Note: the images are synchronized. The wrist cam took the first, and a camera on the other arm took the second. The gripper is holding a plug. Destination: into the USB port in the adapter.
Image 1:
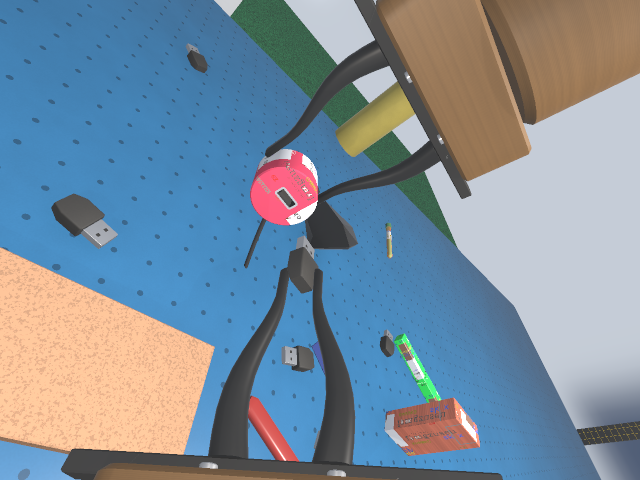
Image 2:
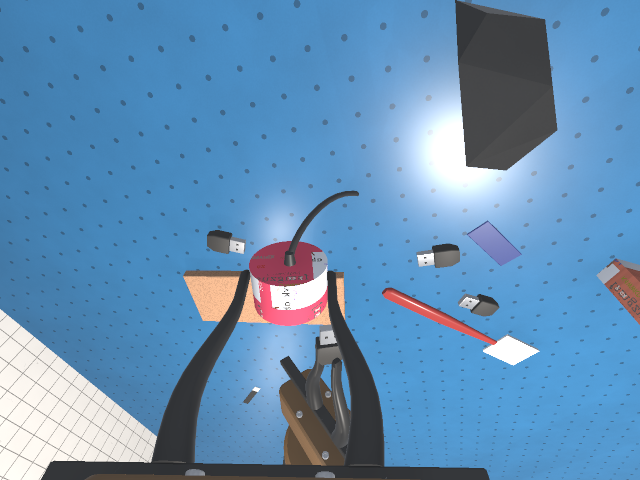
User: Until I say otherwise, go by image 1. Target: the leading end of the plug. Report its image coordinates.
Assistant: (306, 244)

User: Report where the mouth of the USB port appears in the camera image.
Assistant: (286, 198)

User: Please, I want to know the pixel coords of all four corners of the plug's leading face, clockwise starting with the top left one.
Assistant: (297, 237), (304, 235), (314, 250), (307, 252)

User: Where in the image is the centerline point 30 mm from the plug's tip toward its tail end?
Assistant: (301, 284)

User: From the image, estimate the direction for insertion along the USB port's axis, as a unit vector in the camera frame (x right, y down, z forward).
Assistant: [0.00, -0.61, 0.80]

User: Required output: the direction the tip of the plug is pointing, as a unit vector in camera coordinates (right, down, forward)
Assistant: [0.06, -0.63, 0.77]

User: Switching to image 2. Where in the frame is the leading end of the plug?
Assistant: (330, 327)

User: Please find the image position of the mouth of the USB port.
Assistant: (292, 301)

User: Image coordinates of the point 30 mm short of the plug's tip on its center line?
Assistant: (329, 359)

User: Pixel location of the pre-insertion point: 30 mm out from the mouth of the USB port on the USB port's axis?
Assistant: (294, 340)

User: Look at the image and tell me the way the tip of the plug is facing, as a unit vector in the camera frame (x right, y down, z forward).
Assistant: [-0.01, -0.83, -0.55]

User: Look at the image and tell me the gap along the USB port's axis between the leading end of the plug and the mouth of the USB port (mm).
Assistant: 20 mm

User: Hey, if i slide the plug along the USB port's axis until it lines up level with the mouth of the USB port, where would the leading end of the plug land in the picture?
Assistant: (330, 300)

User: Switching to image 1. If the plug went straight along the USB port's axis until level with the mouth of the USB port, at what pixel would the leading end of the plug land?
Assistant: (306, 222)

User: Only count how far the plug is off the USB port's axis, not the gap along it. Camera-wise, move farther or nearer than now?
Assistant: Nearer

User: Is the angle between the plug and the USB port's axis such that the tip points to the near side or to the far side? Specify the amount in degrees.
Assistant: Near side, 2.3 degrees

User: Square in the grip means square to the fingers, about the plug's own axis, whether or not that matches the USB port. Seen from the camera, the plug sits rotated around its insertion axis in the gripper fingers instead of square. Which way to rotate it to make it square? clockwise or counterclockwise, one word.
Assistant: clockwise

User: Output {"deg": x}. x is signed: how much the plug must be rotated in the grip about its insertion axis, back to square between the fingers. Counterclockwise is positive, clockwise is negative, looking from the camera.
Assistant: {"deg": -26.3}

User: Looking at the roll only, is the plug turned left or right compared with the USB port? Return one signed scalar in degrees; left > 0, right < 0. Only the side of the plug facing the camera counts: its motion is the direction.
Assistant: -5.2

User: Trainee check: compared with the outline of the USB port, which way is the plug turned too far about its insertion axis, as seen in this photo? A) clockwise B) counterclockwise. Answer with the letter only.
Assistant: A

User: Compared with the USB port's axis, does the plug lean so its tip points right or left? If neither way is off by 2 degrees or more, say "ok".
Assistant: Right
